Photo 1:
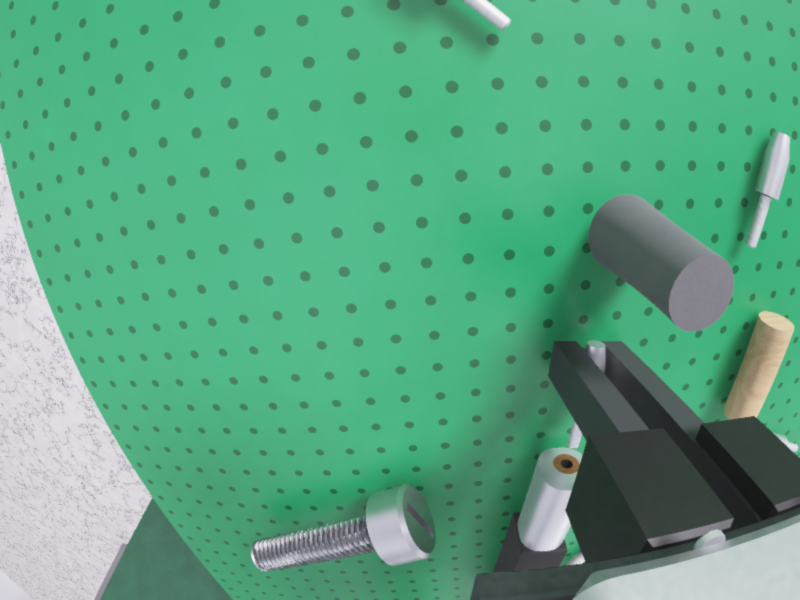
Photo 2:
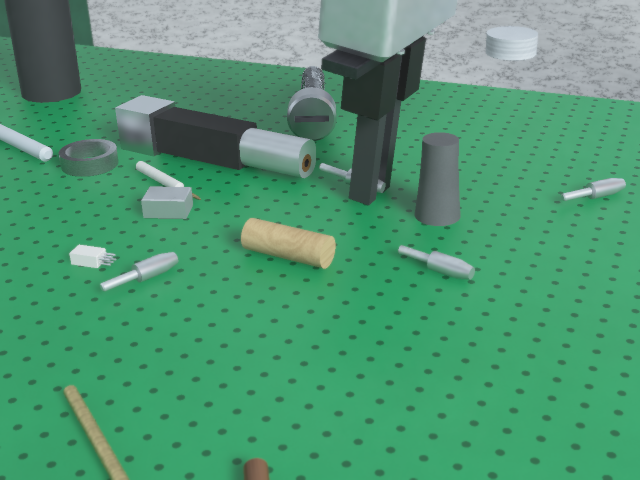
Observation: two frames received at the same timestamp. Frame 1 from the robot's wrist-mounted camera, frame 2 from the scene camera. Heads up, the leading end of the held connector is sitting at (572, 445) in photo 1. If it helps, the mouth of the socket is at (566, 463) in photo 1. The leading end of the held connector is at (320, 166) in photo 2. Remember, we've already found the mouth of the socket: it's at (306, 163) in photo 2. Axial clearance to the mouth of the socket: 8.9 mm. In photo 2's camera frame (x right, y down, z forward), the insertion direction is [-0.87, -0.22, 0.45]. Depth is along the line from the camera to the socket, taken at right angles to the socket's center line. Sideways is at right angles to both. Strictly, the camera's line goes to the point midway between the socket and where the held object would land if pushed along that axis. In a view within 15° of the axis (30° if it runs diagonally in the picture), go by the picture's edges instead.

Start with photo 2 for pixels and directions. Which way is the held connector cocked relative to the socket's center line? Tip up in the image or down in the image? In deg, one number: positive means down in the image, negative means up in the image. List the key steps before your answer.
Tip at (320, 166)
30 mm back along its center line: (368, 183)
If it were straight, that would be at (369, 176)
The difference has a component of 6.4 px down in the image
At about 1.87 px/mm, that's 6.4 / 1.87 = 3.4 mm
Its rear end leans asin(3.4 / 30) = 7° that way, so its tip points up in the image
=> -7
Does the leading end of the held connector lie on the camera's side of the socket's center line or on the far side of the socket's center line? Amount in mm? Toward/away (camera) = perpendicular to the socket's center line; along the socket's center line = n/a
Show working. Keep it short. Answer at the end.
Photo 2: tip at (320, 166), socket at (306, 163)
Photo 1: tip at (572, 445), socket at (566, 463)
Let g be the gap along the axis, d the offset away from photo 2's camera, and s the offset downward in photo 2
s ≈ 0.1 mm
In photo 2 it looks 7.9 mm out along the axis: 0.88 g + 0.48 d = 7.9
In photo 1 it looks -0.1 mm across the axis (right is positive): -1.0 d - 0.03 s = -0.1
Solving: g = 8.9 mm, d = 0.1 mm
=> Far side, 0.1 mm
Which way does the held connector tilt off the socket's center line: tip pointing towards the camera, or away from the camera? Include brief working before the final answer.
If it were straight, the held connector would be seen about 62° from end-on
It's seen about 66° from end-on
Its rear end leans 66 - 62 = 4° away from the camera, so its tip points towards the camera
=> Towards
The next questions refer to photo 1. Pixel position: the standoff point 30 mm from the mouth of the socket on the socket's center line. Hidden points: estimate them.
(588, 398)
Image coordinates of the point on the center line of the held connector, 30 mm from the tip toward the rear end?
(591, 369)
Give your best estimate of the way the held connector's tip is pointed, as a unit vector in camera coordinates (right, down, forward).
[-0.02, 0.95, 0.32]
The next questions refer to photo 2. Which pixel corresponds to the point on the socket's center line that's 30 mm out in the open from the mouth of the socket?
(354, 173)
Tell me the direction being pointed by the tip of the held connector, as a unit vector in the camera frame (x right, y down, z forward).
[-0.86, -0.33, 0.39]
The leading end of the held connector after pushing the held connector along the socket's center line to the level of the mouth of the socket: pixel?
(306, 163)
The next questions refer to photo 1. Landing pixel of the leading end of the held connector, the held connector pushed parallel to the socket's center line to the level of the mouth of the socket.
(566, 463)
